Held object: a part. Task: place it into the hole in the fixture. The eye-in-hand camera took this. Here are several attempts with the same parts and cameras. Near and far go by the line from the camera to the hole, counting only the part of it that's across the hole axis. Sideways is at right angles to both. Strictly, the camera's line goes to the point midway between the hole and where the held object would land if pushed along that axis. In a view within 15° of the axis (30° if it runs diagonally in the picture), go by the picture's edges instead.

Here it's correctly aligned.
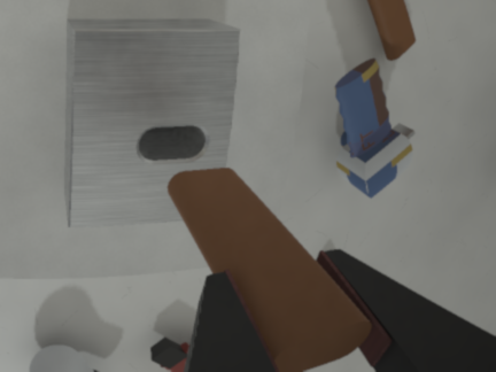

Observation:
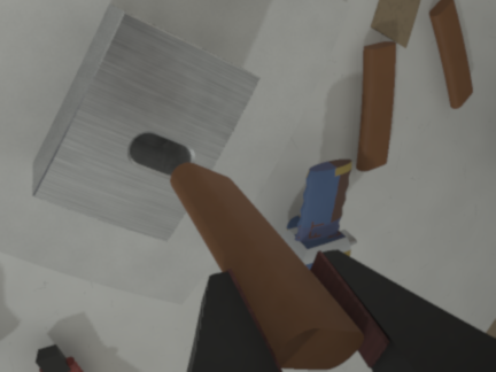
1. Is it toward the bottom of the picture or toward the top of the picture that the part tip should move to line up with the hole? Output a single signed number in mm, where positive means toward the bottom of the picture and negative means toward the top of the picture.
4.9
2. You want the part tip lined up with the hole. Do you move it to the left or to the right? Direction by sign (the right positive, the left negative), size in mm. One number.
-2.5
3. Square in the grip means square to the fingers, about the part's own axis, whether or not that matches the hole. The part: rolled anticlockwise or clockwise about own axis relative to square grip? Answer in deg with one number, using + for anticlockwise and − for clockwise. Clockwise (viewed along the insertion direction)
-25

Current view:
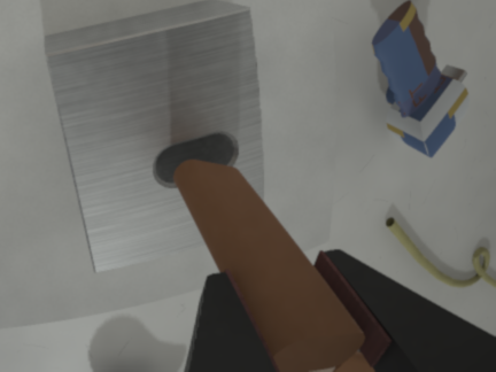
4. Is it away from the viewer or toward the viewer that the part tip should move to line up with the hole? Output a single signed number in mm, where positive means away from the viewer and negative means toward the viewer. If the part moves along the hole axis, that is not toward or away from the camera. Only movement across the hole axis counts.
-4.2
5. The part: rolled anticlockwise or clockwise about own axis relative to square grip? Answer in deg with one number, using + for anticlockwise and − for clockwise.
-15

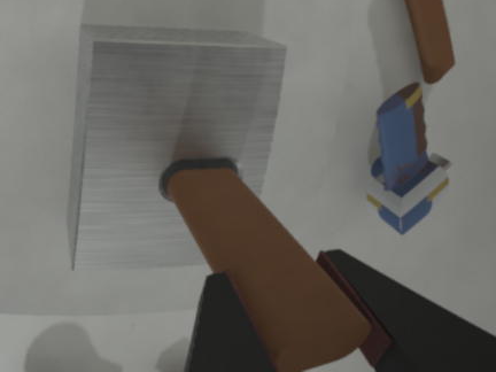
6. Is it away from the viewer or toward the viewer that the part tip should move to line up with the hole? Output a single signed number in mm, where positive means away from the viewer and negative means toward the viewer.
0.4
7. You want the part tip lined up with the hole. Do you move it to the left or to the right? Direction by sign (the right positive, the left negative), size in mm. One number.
0.4
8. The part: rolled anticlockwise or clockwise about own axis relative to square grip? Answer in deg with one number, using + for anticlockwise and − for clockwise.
-2

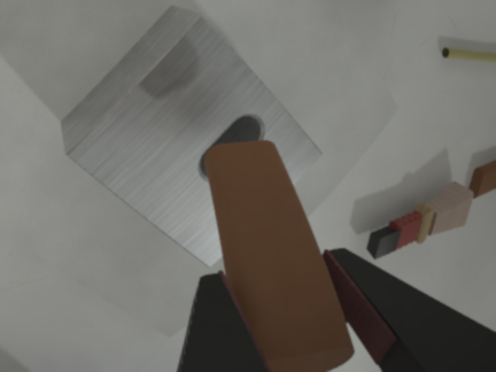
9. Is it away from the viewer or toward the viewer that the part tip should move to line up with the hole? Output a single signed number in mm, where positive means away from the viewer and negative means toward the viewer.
6.2
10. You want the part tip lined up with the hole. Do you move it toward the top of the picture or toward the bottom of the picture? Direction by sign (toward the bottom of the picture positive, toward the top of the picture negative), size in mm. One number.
0.3
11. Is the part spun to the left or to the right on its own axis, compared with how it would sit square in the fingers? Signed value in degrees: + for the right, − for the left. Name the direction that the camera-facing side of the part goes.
-8

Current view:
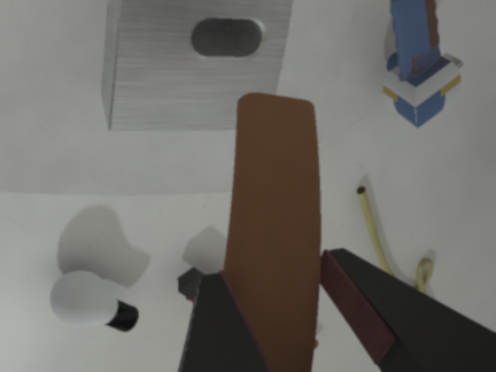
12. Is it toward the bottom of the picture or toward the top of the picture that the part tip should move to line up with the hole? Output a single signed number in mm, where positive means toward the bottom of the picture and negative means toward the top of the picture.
-7.4
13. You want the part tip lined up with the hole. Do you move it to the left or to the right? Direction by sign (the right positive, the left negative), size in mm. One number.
-2.9
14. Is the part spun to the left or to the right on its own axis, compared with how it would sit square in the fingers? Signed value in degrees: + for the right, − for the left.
-5

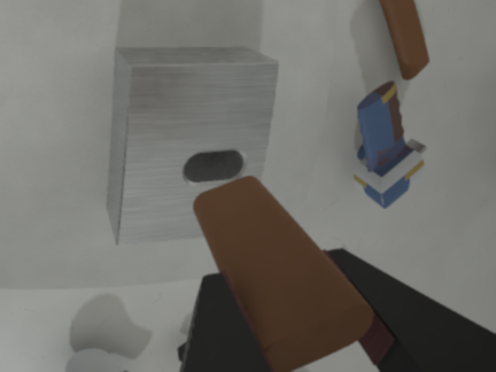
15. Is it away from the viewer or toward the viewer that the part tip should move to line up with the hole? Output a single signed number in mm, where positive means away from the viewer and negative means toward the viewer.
11.7
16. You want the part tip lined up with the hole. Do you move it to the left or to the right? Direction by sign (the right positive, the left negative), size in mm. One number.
2.7
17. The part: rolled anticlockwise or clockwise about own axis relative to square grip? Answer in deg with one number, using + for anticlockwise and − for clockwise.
19

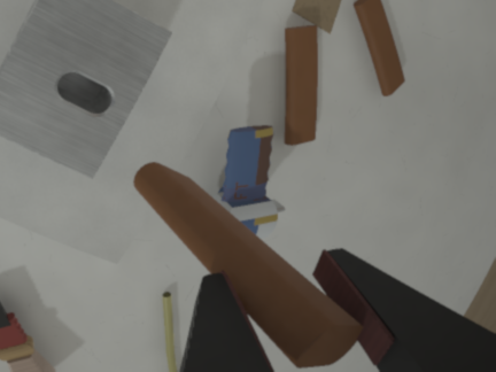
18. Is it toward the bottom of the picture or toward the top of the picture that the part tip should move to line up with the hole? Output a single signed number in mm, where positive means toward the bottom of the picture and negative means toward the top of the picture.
-10.1
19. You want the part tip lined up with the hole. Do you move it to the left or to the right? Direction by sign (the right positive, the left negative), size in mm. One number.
-11.0
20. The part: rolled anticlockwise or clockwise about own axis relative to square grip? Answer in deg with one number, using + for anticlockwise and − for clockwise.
-32
